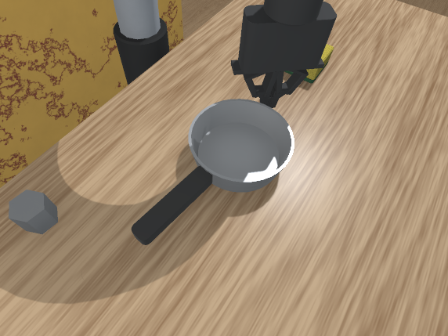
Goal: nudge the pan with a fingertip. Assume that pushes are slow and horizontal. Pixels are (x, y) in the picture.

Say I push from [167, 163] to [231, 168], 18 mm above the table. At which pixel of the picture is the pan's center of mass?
[234, 152]

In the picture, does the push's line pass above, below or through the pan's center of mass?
Below it

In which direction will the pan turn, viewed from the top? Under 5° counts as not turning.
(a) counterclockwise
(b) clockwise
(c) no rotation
a
